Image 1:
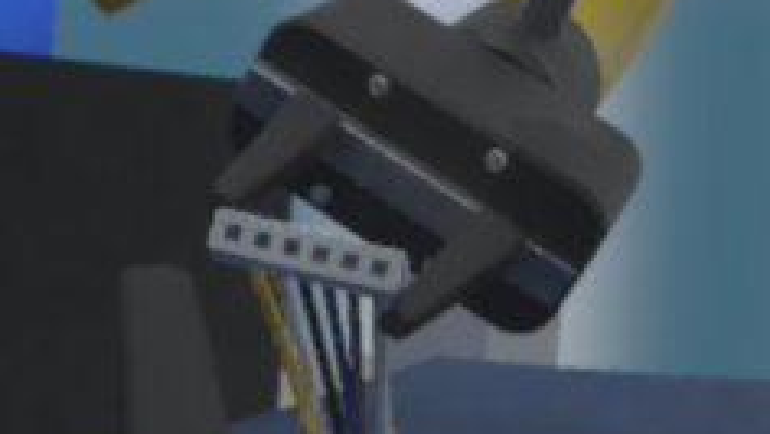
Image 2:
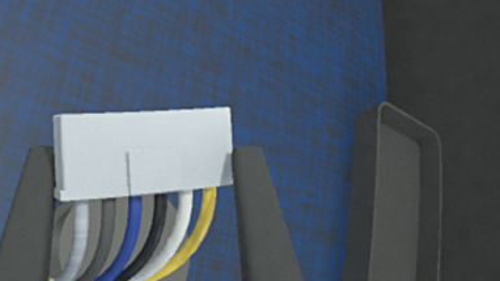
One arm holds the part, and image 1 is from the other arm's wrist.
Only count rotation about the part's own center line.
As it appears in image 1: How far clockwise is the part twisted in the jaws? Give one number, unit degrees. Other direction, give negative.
-21
